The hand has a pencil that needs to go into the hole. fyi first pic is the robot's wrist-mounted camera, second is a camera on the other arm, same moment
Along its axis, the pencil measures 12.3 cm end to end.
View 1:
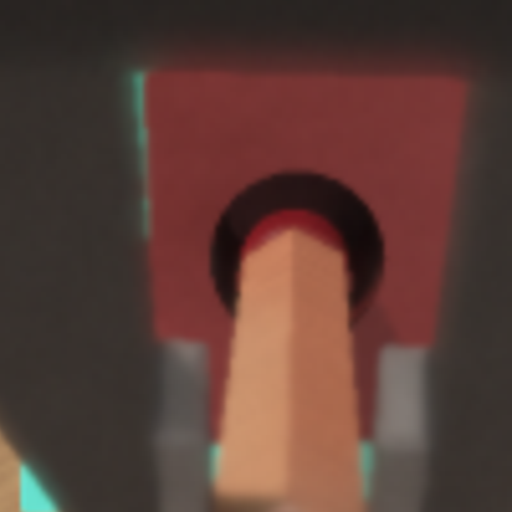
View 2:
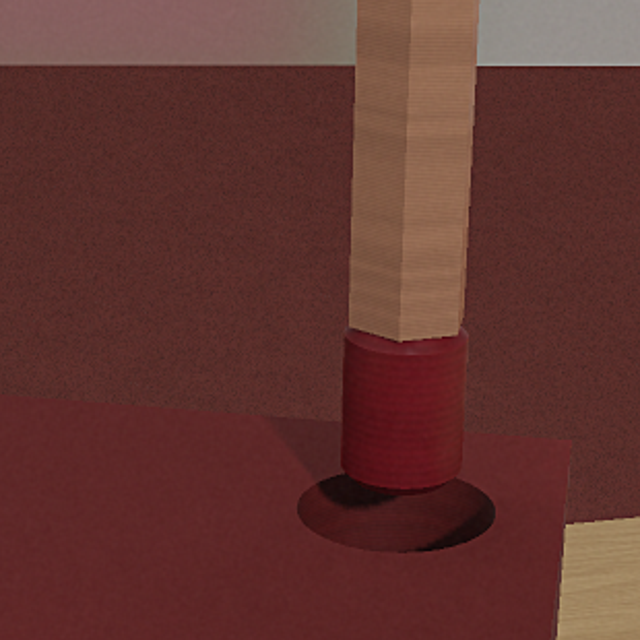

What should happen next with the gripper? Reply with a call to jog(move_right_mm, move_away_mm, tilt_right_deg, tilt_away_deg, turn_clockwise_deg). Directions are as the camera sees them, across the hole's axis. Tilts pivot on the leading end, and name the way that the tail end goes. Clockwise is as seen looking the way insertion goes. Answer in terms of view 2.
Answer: jog(-0.2, 0.2, 0, 0, 0)
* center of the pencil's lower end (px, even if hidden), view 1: (294, 261)
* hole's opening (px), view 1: (297, 259)
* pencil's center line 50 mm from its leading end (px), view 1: (292, 369)
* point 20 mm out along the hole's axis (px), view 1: (296, 296)
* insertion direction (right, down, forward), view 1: [0.02, -0.27, 0.96]
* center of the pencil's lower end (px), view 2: (400, 476)
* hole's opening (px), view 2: (397, 508)
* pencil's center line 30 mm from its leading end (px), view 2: (416, 77)
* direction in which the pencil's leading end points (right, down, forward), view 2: [-0.08, 0.93, 0.36]
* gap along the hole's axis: 2.8 mm
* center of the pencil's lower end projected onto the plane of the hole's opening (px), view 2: (399, 509)
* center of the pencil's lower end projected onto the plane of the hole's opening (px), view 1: (294, 257)
